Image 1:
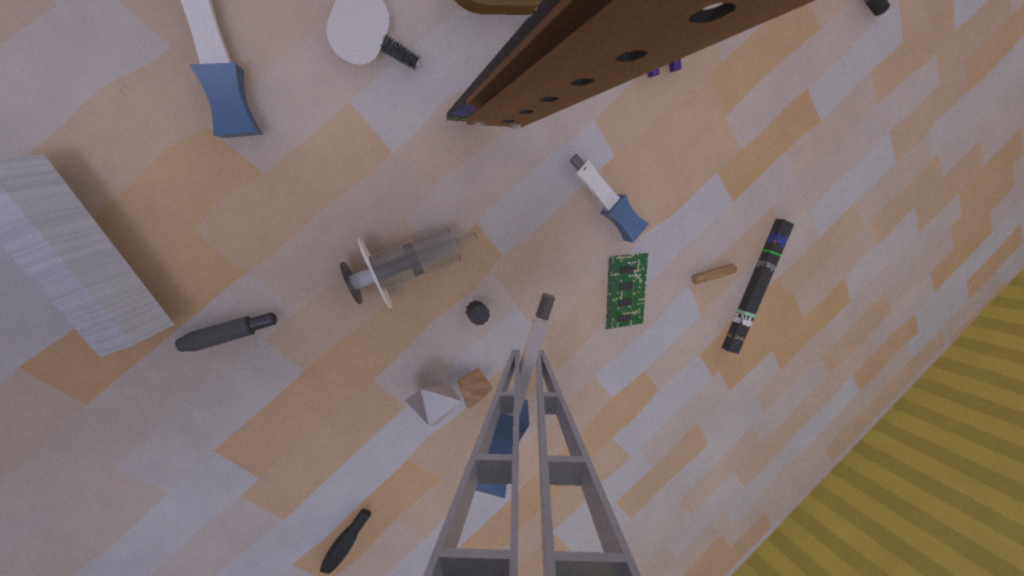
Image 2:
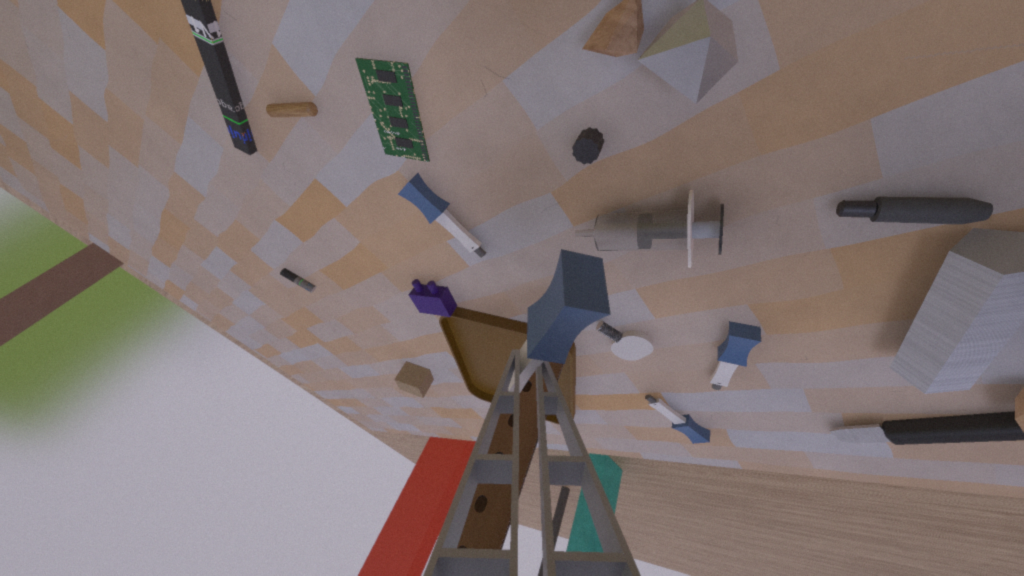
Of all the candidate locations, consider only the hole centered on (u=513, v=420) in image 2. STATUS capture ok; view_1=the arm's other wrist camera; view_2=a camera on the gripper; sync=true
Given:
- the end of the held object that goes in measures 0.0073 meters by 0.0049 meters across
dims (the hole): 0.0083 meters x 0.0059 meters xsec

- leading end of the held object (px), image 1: (548, 295)
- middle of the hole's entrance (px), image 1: (549, 99)
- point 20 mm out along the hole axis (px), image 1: (547, 158)
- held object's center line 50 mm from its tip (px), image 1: (511, 413)
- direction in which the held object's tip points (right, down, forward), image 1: [0.28, -0.94, -0.18]
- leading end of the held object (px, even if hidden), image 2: (509, 384)
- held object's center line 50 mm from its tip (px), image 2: (547, 331)
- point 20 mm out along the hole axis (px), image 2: (513, 406)
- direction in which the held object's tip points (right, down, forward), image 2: [-0.27, 0.56, 0.78]
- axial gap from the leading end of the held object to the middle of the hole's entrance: 69.2 mm
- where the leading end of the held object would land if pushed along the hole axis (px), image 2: (511, 439)
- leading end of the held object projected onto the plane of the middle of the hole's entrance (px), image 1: (554, 91)

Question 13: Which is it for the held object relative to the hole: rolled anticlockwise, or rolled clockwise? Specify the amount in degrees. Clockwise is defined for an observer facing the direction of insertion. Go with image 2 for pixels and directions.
anticlockwise, 19.9°

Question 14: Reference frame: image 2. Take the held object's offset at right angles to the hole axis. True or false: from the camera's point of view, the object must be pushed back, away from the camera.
True

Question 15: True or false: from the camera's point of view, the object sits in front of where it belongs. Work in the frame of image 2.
True

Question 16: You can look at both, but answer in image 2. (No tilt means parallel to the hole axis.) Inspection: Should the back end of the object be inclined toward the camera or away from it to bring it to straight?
The back end should be inclined 5.8° away from the camera.

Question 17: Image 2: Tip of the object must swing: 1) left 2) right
2
